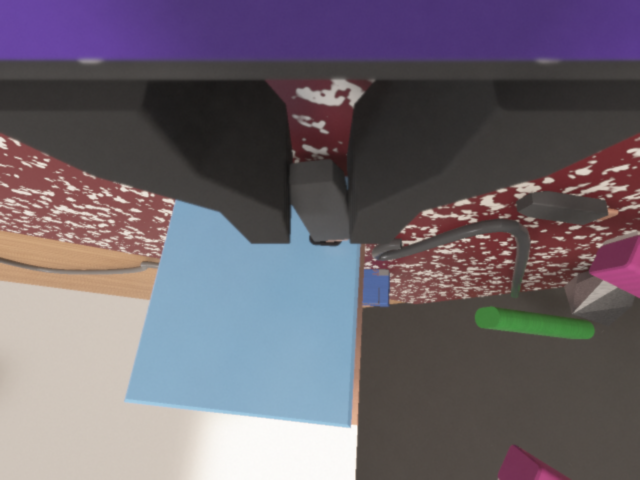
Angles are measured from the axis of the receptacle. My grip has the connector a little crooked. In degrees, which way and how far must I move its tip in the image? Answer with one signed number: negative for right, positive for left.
5.7°
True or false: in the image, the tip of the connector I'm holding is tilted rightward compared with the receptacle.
True
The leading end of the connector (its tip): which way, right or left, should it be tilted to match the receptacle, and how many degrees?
Left, 5.7°
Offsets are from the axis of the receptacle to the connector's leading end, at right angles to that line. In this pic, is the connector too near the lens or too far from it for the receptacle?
Too near
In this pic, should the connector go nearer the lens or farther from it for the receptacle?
Farther
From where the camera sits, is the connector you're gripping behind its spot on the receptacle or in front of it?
In front
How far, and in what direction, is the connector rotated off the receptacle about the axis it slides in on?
5.0 degrees counterclockwise
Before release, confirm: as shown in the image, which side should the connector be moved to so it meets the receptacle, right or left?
Left
